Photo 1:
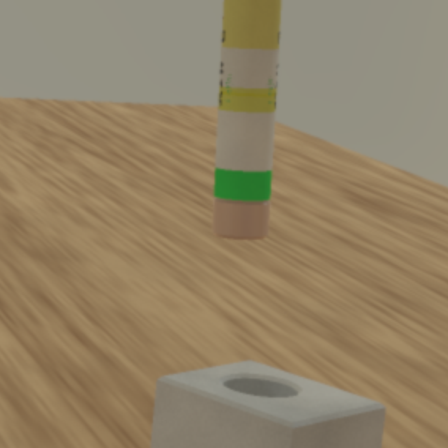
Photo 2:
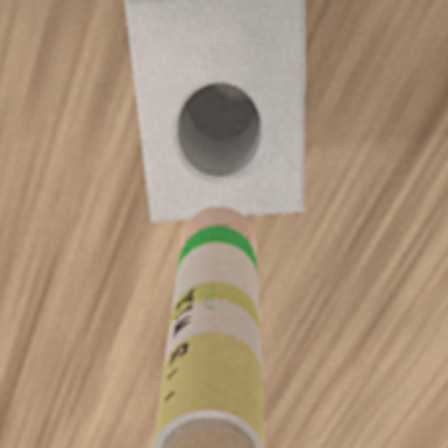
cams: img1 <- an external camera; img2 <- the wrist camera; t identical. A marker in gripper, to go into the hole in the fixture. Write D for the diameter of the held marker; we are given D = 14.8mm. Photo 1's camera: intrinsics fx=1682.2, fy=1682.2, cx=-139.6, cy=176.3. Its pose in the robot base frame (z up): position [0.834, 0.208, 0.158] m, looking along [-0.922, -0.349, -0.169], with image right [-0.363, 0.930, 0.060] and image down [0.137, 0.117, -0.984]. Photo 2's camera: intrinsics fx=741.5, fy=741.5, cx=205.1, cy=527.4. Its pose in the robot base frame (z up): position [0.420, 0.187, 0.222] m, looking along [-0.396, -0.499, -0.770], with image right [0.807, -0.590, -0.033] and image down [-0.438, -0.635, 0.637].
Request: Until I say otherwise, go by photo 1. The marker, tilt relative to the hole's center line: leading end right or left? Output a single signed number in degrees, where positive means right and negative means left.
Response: 3
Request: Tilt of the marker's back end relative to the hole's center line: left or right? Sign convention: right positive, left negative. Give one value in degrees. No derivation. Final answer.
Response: -3
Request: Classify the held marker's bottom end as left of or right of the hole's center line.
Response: Left
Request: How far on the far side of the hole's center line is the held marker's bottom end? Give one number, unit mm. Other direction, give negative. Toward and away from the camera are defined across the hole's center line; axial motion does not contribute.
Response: 7.7
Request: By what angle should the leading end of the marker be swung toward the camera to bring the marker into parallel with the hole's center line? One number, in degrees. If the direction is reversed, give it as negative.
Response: -2
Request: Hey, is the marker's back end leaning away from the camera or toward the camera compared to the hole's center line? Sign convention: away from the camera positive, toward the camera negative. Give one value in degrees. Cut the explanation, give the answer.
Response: 2
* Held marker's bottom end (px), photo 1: (239, 236)
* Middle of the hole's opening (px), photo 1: (260, 385)
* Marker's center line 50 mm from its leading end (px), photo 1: (250, 47)
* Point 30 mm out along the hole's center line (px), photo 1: (272, 274)
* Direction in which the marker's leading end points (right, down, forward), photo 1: [-0.03, 0.99, 0.12]
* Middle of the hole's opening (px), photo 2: (219, 132)
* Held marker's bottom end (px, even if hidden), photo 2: (218, 242)
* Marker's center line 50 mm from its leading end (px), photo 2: (212, 377)
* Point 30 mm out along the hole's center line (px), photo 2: (216, 167)
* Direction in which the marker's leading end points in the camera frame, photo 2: [0.03, -0.68, 0.73]
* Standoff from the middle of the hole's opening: 37.7 mm
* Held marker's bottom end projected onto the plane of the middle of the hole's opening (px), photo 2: (221, 188)
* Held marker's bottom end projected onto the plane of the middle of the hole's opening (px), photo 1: (226, 373)
